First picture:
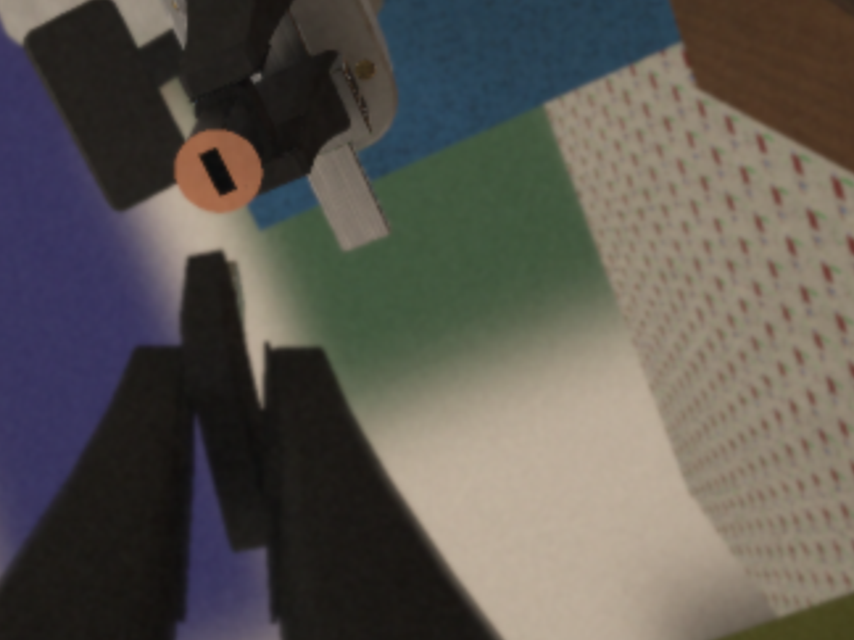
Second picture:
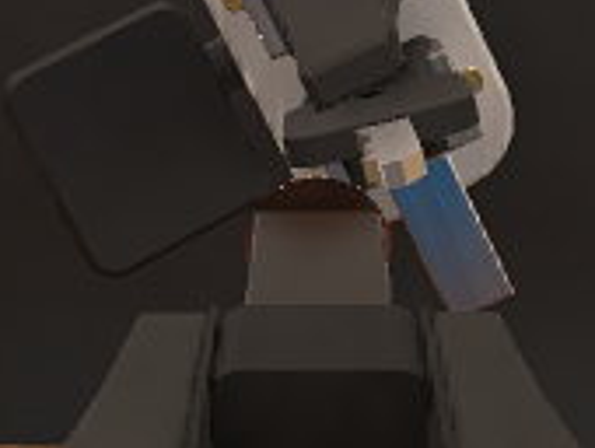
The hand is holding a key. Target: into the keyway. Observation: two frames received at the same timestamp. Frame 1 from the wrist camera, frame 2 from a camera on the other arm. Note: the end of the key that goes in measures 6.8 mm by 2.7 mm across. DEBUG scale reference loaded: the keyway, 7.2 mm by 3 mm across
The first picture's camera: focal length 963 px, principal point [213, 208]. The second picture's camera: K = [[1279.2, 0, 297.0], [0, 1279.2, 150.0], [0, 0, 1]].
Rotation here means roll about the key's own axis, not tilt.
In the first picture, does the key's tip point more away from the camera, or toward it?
Away
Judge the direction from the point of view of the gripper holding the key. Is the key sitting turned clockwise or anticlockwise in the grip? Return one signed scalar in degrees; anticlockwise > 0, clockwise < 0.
13
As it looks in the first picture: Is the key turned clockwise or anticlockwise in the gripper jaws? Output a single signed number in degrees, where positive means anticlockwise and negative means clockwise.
13
